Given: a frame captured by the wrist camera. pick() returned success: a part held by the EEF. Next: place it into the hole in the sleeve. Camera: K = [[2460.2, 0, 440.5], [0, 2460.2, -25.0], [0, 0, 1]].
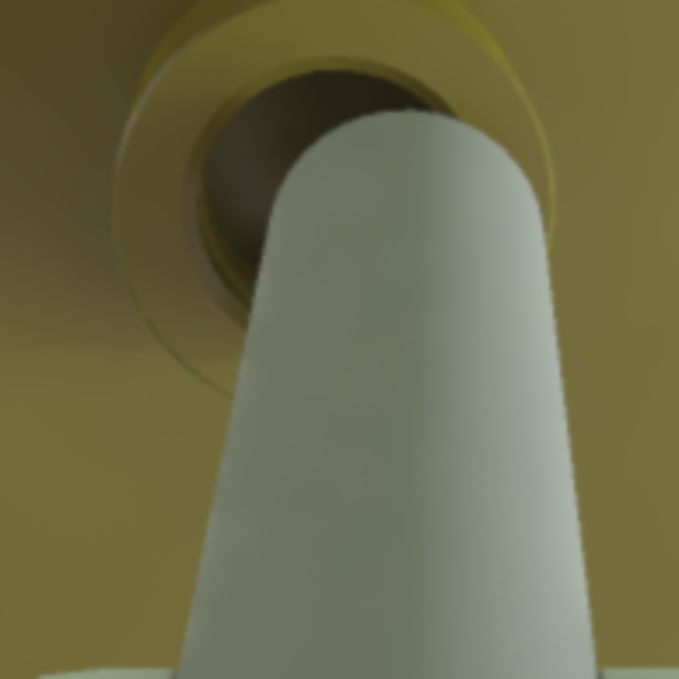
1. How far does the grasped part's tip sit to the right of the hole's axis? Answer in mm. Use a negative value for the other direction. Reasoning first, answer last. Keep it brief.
Tip at x=406, y=242, hole at x=334, y=208
Gap along the axis ≈ 5.1 mm
Pushed straight in, it lands at x=402, y=226
Its miss has a component of 67.7 px right
Scale that way ≈ 13.13 px/mm
Offset = 67.7 / 13.13 = 5.2 mm
=> +5.2
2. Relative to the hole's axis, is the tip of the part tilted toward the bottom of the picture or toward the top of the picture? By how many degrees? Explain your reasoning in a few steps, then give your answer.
Tip at x=406, y=242
50 mm back along its center line: x=393, y=554
If it were straight, that would be at x=457, y=461
The difference has a component of 93.9 px toward the bottom of the picture
At about 17.76 px/mm, that's 93.9 / 17.76 = 5.3 mm
Its tail end leans asin(5.3 / 50) = 6° that way, so its tip points toward the top of the picture
=> Up, 6°
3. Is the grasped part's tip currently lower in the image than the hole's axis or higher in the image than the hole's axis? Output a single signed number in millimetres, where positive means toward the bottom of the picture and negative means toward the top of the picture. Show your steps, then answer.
Tip at x=406, y=242, hole at x=334, y=208
Gap along the axis ≈ 5.1 mm
Pushed straight in, it lands at x=402, y=226
Its miss has a component of 19.7 px toward the bottom of the picture
Scale that way ≈ 12.86 px/mm
Offset = 19.7 / 12.86 = 1.5 mm
=> +1.5
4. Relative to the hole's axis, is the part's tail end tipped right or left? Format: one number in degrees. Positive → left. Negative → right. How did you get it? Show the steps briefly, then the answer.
Tip at x=406, y=242
50 mm back along its center line: x=393, y=554
If it were straight, that would be at x=457, y=461
The difference has a component of 63.1 px left
At about 18.4 px/mm, that's 63.1 / 18.4 = 3.4 mm
Its tail end leans asin(3.4 / 50) = 4° that way, so its tip points right
=> +4
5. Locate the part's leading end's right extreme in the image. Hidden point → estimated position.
x=543, y=243
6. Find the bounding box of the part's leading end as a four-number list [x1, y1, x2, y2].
[269, 111, 542, 370]
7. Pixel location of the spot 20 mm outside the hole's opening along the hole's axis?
x=342, y=273
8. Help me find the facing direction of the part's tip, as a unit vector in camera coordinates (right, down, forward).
[0.00, -0.23, 0.97]
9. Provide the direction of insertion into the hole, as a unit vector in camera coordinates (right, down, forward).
[-0.07, -0.13, 0.99]
